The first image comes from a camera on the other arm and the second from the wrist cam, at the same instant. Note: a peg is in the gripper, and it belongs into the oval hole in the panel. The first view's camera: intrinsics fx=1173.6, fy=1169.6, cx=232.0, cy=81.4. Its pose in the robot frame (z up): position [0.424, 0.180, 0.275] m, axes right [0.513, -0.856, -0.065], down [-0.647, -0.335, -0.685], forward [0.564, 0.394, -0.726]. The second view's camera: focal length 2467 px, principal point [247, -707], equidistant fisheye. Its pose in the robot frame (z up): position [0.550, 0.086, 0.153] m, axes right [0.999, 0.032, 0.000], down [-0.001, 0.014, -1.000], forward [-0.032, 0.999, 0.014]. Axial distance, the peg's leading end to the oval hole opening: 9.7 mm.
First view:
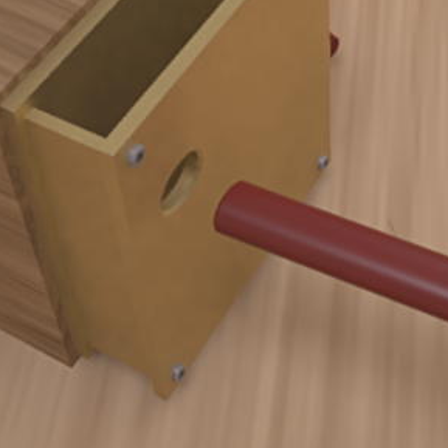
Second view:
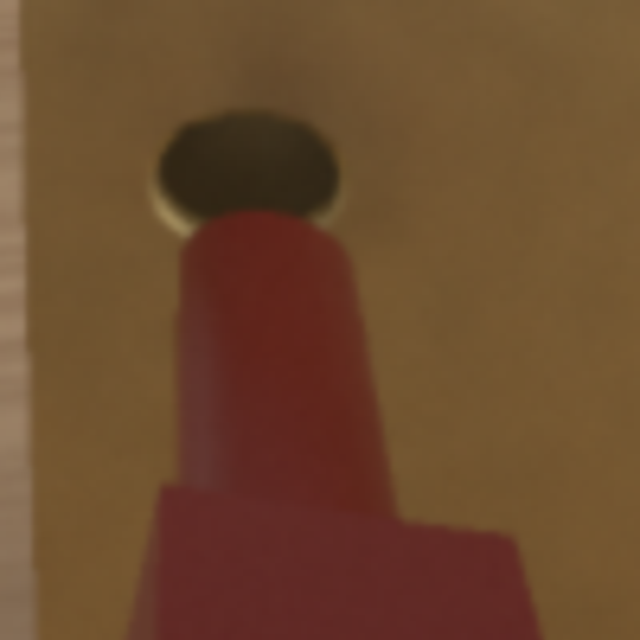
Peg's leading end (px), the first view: [227, 205]
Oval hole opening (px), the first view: [182, 182]
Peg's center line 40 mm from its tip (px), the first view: [406, 272]
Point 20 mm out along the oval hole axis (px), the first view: [264, 218]
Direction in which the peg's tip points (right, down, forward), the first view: [-0.88, -0.30, 0.36]
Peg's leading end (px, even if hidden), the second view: [266, 267]
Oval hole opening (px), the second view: [248, 181]
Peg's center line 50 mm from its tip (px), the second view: [293, 568]
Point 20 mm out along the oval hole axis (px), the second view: [239, 270]
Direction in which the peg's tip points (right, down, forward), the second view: [-0.02, 0.02, 1.00]
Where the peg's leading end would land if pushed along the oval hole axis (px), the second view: [269, 224]
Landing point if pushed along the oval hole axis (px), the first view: [188, 187]
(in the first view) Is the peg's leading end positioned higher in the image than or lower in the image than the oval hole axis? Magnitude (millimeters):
Lower, 0.6 mm
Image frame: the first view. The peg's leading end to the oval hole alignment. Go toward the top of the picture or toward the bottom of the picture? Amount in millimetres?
Up, 0.6 mm
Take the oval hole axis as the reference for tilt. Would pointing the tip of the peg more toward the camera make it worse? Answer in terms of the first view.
Yes
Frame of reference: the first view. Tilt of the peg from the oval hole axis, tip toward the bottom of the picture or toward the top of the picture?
Down
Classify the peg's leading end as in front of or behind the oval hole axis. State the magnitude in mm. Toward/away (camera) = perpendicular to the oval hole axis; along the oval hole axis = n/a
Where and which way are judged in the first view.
Behind, 4.2 mm
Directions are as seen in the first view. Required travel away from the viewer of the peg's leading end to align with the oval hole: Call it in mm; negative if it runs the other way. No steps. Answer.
-4.2
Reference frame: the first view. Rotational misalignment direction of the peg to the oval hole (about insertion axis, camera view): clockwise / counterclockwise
clockwise
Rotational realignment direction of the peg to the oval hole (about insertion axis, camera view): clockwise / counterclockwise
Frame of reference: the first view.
counterclockwise
